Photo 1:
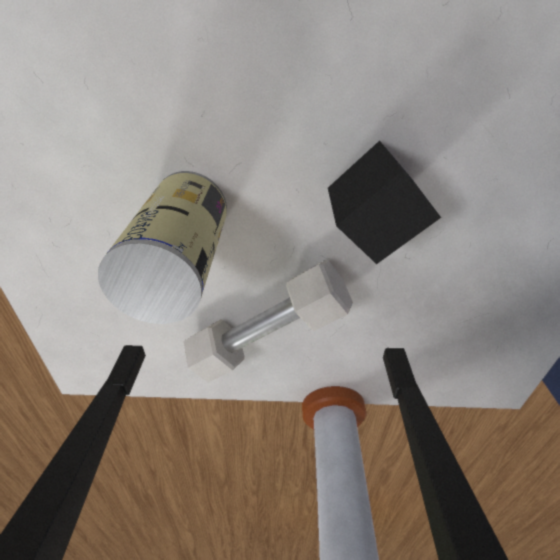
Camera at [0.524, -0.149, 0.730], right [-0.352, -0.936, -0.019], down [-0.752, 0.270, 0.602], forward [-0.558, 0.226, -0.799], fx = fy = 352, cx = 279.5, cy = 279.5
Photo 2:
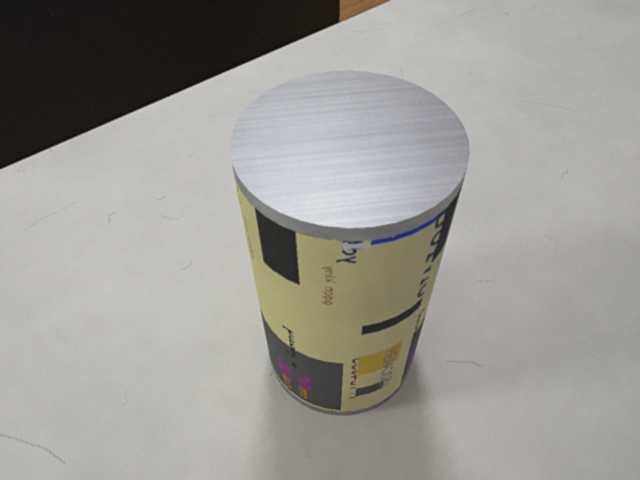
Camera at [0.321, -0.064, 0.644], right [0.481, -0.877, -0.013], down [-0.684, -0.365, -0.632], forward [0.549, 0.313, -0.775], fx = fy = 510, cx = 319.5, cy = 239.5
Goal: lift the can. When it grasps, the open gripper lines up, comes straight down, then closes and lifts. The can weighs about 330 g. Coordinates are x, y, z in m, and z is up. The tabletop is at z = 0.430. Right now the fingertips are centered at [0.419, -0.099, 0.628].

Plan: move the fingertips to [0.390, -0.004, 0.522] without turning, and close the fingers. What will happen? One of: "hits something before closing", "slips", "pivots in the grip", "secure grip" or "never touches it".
slips

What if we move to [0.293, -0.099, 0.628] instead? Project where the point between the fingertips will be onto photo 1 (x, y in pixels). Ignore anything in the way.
[338, 479]

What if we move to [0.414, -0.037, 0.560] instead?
[181, 296]
